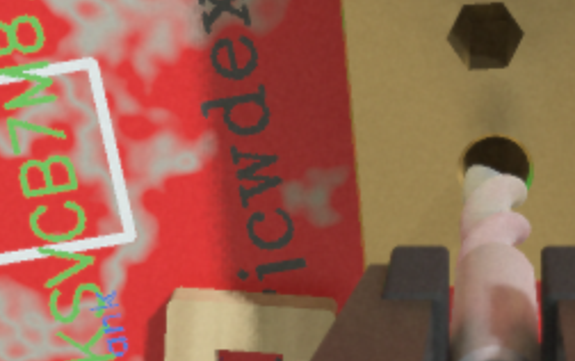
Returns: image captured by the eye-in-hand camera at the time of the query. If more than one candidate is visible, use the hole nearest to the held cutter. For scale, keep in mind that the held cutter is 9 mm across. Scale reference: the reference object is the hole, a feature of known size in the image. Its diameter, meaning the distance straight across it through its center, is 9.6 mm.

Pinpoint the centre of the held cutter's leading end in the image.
(494, 186)
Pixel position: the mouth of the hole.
(495, 170)
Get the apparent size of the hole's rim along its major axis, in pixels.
68 px
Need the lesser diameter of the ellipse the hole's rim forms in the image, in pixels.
64 px
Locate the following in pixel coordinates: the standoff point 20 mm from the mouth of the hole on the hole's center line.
(495, 224)
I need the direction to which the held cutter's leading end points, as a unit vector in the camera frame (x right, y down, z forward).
[0.00, 0.00, 1.00]
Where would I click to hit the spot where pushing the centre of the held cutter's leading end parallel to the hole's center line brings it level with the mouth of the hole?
(494, 178)
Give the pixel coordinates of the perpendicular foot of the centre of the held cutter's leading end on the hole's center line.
(495, 178)
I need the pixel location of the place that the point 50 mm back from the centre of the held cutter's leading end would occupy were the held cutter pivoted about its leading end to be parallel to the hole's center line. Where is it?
(493, 347)
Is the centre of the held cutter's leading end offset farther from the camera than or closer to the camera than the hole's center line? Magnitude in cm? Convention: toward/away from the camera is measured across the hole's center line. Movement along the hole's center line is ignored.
Farther, 0.1 cm
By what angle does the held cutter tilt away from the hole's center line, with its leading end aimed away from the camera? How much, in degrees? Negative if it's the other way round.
10
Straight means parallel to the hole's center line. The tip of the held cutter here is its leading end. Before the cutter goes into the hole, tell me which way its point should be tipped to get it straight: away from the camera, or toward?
Toward
